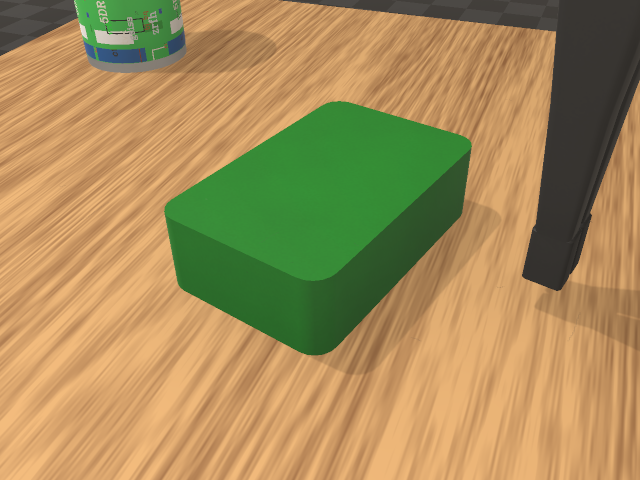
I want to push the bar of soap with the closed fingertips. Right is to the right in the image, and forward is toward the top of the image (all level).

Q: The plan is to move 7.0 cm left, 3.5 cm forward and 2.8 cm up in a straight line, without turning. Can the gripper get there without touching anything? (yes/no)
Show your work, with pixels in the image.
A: Path of the gripper's tip: (550, 269) to (314, 130)
Height above the table: 1.0 cm to 3.8 cm
After 3.7 cm, a finger hits the bar of soap at (414, 209).
Answer: no
